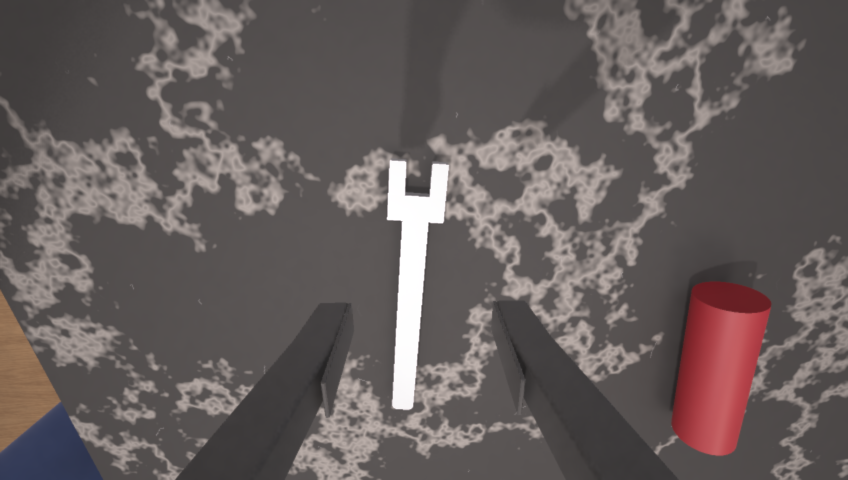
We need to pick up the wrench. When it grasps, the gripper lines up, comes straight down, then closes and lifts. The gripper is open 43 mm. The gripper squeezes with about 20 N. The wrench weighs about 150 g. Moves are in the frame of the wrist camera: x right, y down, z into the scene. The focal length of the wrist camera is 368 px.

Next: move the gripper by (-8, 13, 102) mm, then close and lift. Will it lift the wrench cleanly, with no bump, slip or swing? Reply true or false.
true
